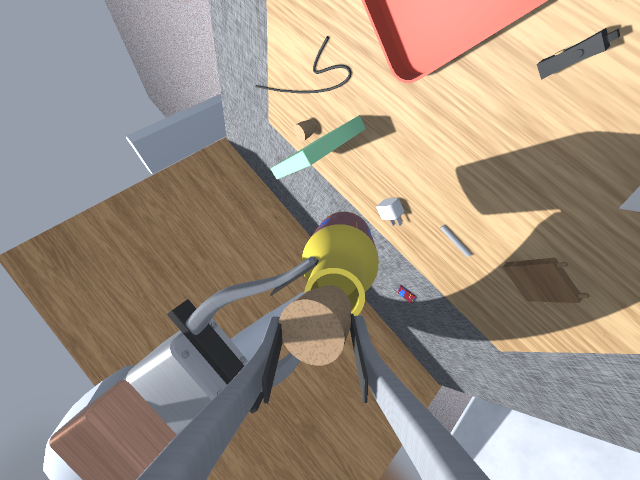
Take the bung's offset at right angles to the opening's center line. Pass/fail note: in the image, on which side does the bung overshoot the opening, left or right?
Left
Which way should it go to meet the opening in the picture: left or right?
Right
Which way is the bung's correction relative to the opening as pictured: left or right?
Right
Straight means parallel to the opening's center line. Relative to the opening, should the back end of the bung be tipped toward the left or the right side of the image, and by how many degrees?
Toward the right side, 13 degrees
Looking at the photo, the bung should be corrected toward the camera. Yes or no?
No
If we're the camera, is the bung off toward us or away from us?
toward us
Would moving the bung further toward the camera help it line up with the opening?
No
